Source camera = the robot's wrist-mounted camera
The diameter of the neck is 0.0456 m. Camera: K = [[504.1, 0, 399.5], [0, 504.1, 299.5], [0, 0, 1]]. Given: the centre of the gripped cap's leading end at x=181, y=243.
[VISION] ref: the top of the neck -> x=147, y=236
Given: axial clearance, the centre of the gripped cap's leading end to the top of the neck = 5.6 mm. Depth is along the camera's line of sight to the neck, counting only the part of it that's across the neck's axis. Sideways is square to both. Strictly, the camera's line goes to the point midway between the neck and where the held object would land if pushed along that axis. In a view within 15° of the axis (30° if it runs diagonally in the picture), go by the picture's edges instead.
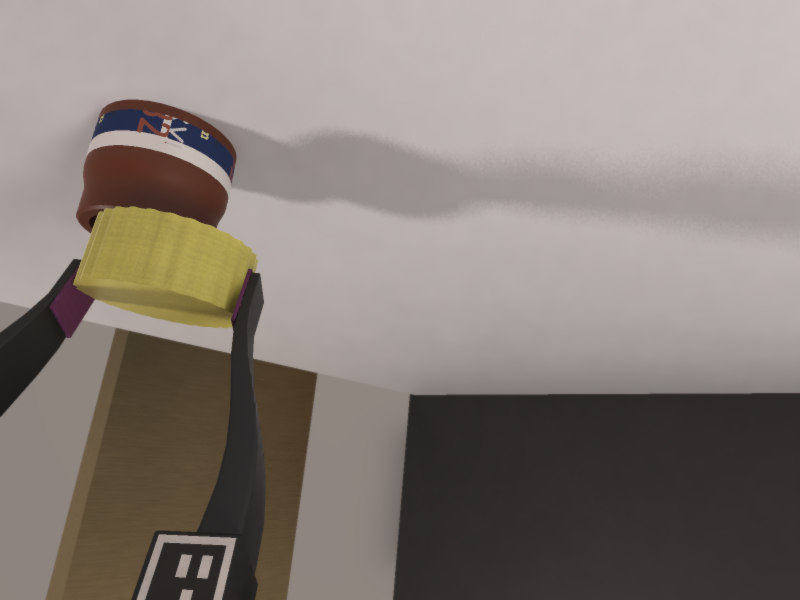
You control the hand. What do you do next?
Tilt the gripped cap's tail end 3° right, pivoting on its leading end. Shift the gripped cap 1.12 cm left and 1.87 cm away from the camera. Then push it straight on.
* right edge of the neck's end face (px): x=208, y=252
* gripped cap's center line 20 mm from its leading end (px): x=165, y=298
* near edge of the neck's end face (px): x=150, y=215
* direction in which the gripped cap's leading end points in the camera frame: [0.14, -0.95, 0.29]
